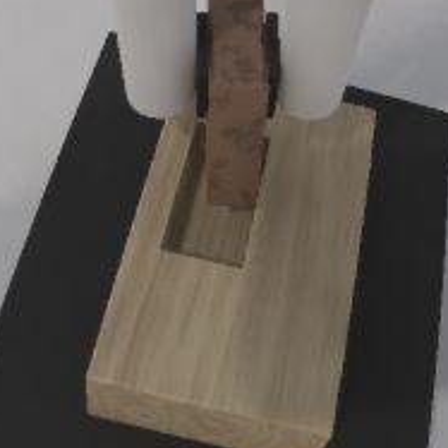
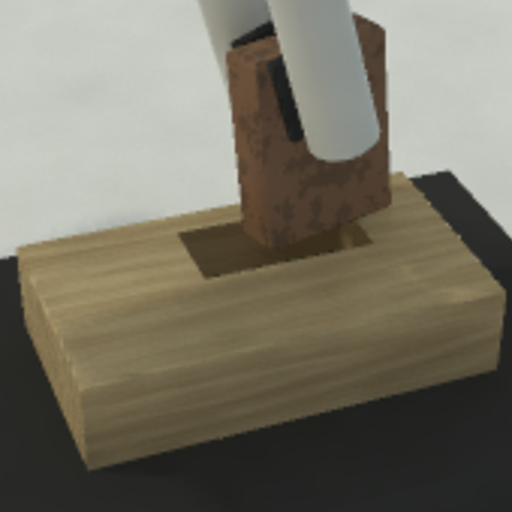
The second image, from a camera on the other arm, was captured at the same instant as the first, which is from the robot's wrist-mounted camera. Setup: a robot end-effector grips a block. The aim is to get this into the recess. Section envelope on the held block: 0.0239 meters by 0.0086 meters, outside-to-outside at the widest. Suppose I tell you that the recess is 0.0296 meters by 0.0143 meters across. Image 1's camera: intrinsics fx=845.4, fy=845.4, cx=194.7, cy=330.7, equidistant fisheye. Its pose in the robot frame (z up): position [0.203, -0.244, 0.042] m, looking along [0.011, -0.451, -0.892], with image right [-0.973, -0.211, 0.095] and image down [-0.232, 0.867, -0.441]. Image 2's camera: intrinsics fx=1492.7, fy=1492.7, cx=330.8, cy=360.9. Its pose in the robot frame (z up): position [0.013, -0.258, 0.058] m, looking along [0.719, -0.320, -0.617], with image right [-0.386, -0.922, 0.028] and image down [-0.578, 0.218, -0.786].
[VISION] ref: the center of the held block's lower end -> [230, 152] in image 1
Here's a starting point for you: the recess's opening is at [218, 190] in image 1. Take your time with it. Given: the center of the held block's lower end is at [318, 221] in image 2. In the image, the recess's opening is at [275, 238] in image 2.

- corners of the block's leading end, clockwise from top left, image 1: [210, 105], [248, 105], [251, 204], [211, 204]
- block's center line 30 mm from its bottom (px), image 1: [236, 37]
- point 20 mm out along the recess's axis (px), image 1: [233, 117]
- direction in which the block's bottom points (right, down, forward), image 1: [0.00, 0.41, 0.91]
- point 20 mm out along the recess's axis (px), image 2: [276, 132]
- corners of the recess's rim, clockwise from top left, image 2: [176, 233], [340, 200], [374, 243], [204, 279]
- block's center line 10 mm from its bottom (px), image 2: [314, 167]
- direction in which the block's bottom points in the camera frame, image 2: [0.06, 0.82, 0.57]
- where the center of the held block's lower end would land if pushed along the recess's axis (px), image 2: [318, 231]
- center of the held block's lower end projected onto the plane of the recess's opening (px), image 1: [228, 159]

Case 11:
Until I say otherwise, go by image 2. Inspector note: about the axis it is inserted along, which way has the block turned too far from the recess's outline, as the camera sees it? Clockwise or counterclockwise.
counterclockwise

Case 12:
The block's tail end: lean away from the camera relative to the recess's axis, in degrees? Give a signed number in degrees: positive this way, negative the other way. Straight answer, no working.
+3.5

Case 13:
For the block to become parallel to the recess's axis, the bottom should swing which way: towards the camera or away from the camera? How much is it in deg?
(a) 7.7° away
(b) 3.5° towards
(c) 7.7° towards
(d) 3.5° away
d

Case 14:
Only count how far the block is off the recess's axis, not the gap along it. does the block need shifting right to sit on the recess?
no

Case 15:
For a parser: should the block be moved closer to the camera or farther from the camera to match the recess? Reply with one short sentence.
It should be moved closer to the camera.

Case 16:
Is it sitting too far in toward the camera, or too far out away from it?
Too far out away from it

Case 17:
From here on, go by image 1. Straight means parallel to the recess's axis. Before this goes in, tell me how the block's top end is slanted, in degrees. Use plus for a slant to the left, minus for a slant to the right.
+5.2°
